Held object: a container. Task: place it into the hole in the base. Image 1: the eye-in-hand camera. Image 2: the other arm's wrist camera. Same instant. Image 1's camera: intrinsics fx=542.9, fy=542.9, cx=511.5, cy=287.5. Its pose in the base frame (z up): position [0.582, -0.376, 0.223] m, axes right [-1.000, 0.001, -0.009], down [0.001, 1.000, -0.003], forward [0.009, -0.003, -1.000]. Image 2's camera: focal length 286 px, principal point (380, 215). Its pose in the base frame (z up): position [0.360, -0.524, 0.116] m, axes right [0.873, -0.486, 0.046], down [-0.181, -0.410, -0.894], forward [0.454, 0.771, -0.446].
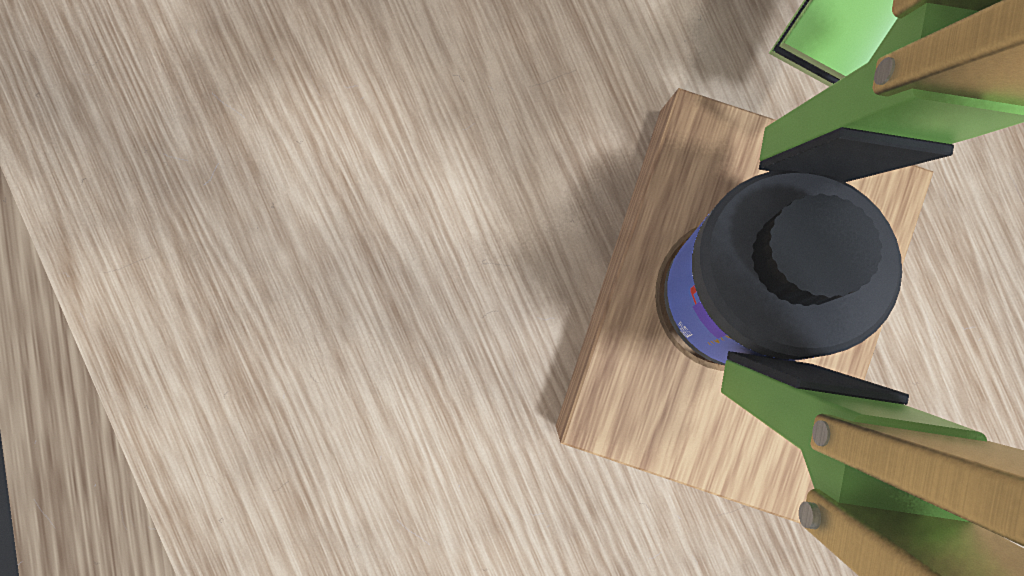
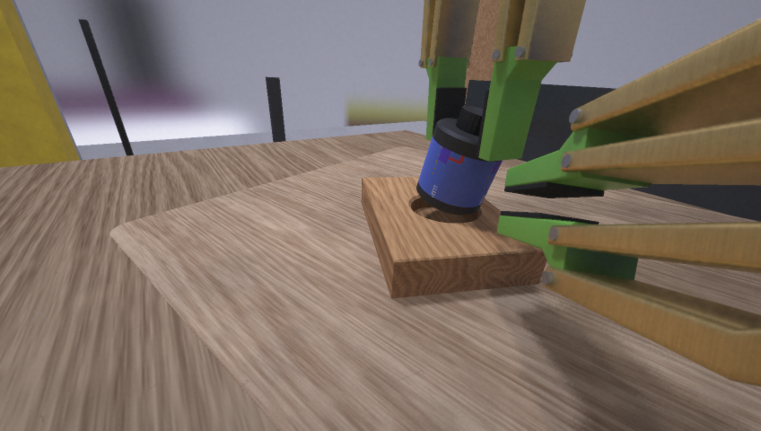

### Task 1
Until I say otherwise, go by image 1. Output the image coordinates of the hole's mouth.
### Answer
(732, 294)
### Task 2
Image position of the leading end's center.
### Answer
(735, 296)
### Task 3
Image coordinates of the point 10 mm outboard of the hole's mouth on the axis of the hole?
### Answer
(743, 295)
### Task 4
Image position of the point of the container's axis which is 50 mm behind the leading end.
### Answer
(797, 260)
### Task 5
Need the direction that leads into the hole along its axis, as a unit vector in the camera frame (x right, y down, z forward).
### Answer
[0.01, 0.00, 1.00]
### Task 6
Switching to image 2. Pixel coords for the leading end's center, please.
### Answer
(447, 197)
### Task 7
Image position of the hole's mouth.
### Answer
(444, 206)
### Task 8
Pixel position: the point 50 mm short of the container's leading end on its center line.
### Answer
(472, 134)
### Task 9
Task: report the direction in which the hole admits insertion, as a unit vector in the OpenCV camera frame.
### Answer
[-0.05, 0.89, 0.45]
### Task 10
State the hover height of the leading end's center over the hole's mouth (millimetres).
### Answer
7.0 mm
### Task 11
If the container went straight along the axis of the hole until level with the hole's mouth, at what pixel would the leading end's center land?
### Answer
(445, 205)
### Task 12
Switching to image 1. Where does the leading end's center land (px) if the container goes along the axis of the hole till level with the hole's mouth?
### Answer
(727, 296)
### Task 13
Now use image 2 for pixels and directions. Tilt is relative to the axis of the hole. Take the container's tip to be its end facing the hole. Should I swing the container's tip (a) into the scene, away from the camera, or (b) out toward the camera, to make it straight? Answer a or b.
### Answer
b
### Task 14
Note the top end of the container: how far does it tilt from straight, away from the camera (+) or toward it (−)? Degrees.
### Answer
-5°
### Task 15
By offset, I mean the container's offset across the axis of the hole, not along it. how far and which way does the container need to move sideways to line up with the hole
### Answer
0.8 mm left
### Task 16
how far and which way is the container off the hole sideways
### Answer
0.8 mm right
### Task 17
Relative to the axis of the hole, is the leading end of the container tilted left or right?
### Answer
left
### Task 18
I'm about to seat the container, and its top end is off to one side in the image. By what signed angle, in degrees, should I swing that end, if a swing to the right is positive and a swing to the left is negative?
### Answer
-11°
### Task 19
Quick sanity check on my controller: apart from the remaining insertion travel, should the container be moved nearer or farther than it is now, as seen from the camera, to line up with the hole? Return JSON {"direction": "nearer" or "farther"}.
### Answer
{"direction": "nearer"}
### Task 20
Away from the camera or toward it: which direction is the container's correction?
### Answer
Toward the camera.
